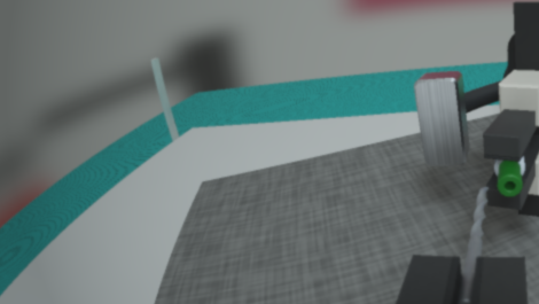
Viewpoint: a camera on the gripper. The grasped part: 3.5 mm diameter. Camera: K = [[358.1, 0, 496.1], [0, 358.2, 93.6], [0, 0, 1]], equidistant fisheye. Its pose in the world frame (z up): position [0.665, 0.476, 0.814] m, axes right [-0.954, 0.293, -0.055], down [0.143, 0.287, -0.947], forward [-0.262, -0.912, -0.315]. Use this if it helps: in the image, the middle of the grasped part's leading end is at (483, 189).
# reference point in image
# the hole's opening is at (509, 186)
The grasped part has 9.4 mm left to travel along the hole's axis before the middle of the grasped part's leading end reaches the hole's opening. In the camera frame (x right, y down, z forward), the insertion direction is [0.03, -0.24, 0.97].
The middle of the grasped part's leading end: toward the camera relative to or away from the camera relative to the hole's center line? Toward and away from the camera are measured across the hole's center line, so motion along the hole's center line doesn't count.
Toward

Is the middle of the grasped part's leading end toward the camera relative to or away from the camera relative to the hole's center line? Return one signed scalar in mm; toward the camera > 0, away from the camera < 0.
3

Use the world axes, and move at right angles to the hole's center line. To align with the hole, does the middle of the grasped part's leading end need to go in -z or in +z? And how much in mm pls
-z, 4 mm

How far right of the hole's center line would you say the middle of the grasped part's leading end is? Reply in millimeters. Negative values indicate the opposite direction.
-9

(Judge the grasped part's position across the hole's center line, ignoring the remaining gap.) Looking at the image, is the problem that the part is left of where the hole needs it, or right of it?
It's left of it.

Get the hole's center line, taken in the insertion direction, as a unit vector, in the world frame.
[-0.31, -0.95, -0.08]

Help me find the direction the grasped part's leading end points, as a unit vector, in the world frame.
[-0.32, -0.94, -0.10]

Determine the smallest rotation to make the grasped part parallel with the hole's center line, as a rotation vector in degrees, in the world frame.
[-1, 0, 1]

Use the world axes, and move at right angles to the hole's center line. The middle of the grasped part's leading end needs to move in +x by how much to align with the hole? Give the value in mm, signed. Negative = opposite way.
-8

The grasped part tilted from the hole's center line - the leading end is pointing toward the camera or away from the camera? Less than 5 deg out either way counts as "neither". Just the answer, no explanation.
neither

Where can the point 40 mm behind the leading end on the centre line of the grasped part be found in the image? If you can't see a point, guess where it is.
(471, 271)

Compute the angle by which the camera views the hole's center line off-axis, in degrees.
28.6 deg

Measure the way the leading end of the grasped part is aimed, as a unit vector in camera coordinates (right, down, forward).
[0.04, -0.22, 0.97]

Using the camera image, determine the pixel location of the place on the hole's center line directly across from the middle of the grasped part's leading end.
(510, 200)

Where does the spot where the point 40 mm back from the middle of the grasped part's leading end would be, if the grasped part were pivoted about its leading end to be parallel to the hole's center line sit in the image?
(473, 273)

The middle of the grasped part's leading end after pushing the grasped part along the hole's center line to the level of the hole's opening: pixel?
(485, 176)
